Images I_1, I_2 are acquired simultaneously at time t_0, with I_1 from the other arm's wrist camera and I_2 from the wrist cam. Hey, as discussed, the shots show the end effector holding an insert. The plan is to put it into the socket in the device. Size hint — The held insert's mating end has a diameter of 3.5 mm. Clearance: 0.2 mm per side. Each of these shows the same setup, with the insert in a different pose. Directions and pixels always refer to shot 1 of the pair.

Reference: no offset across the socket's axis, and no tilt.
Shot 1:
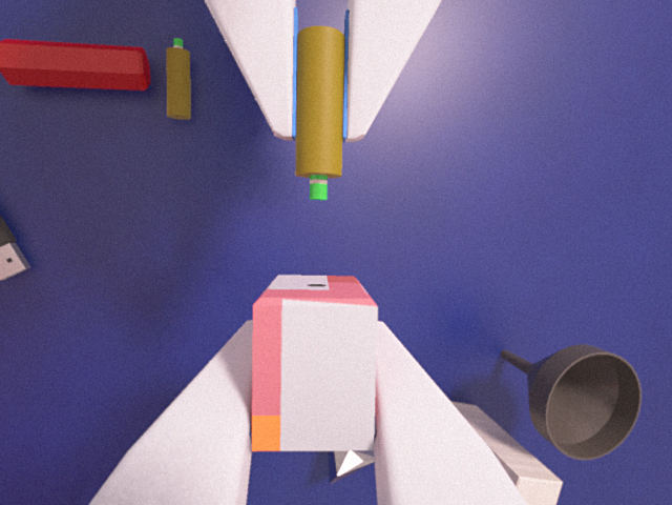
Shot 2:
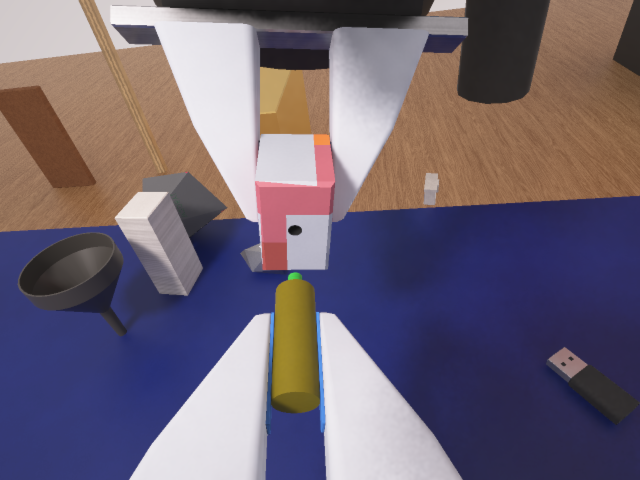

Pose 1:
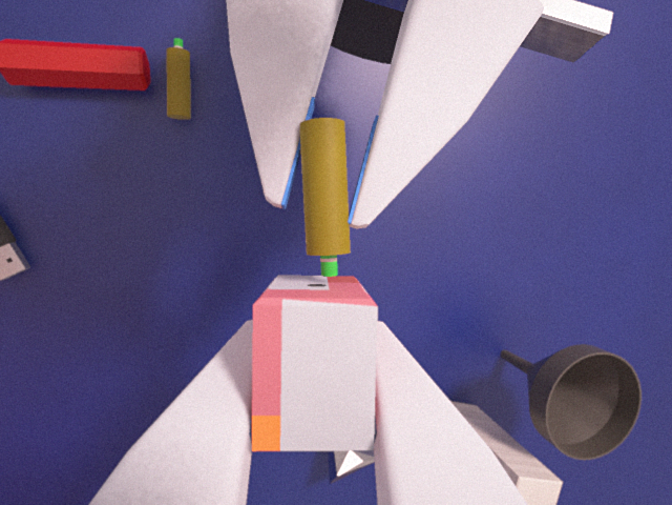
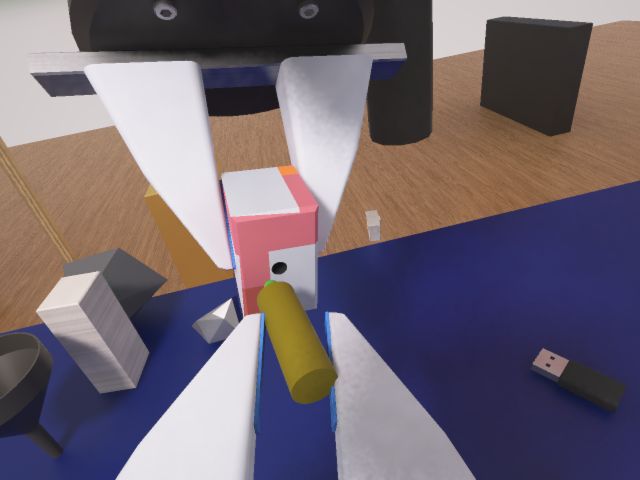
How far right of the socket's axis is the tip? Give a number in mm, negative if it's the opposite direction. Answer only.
+2.6

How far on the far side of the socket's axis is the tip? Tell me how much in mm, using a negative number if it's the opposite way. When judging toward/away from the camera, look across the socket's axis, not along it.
+3.6

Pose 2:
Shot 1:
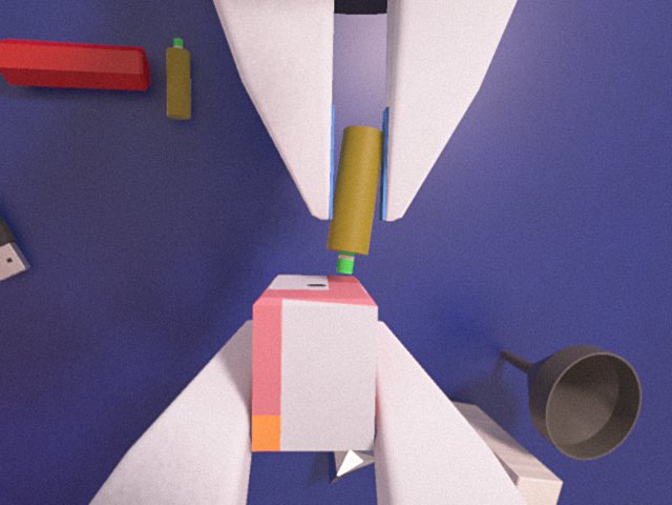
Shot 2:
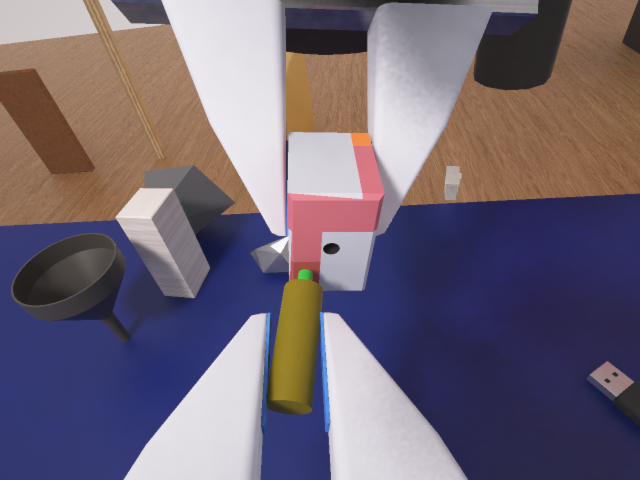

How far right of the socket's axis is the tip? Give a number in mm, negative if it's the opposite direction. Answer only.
+5.7

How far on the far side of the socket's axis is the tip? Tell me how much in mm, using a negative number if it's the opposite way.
+7.0

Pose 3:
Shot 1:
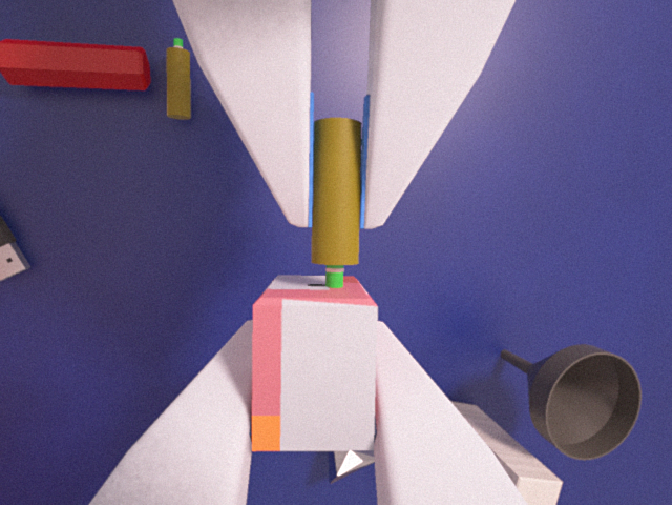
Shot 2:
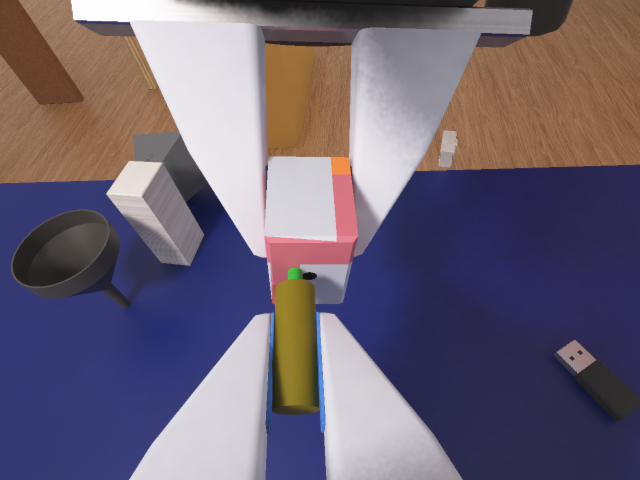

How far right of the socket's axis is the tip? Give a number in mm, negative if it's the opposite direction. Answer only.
+3.6

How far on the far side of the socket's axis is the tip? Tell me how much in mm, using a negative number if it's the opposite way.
-2.7

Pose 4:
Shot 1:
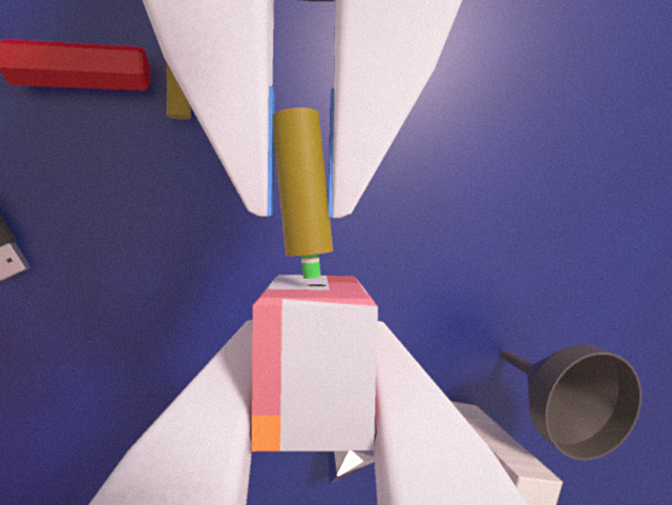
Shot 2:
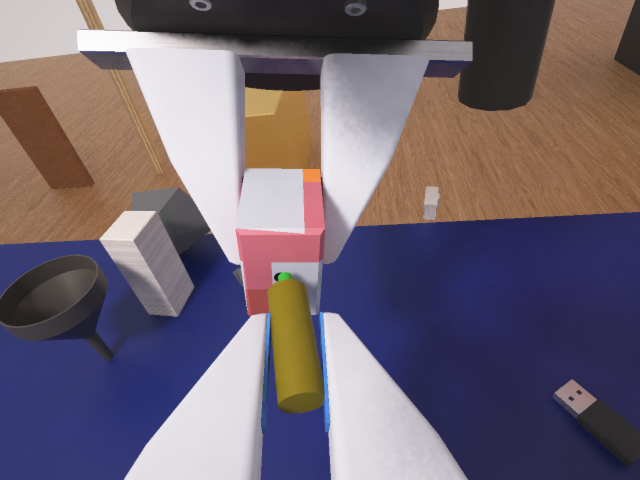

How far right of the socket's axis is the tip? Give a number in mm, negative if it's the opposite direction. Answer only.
-1.0

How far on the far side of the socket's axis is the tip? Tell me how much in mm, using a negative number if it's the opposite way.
-2.6

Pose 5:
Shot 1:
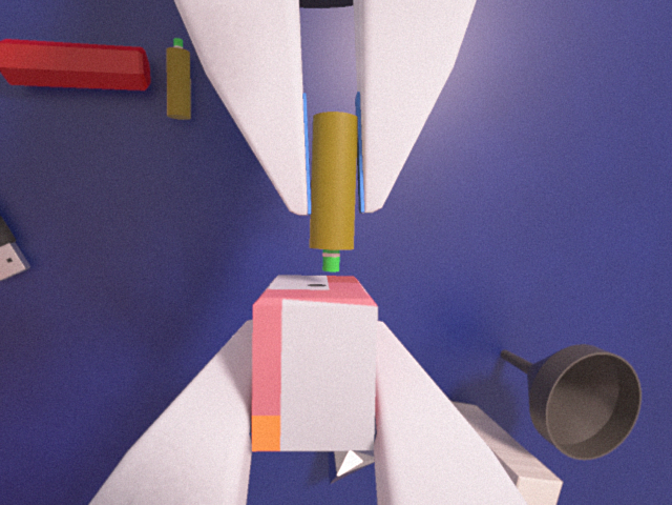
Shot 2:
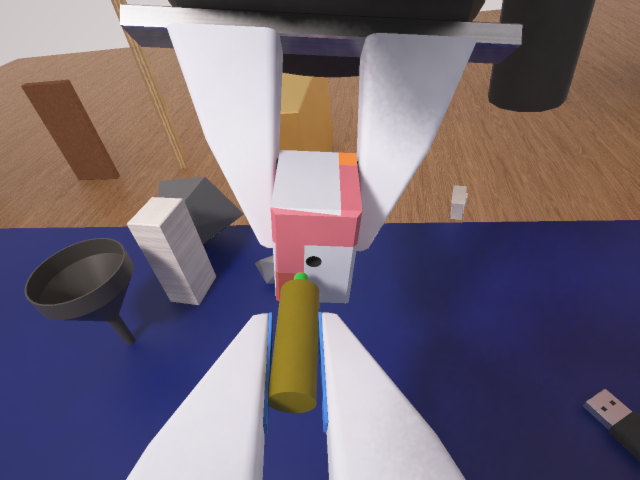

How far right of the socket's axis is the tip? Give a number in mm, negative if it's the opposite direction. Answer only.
+2.9

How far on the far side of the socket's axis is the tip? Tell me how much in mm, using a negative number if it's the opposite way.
+2.8
